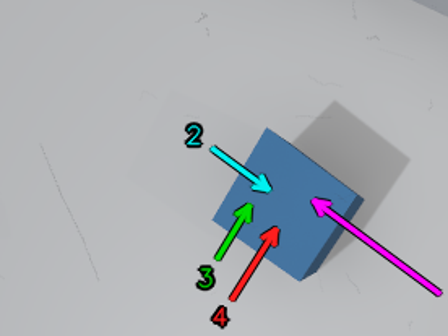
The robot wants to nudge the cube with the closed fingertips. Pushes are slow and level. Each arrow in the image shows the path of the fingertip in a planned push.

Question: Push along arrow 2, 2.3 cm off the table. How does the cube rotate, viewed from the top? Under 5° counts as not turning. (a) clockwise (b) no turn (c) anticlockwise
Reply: b
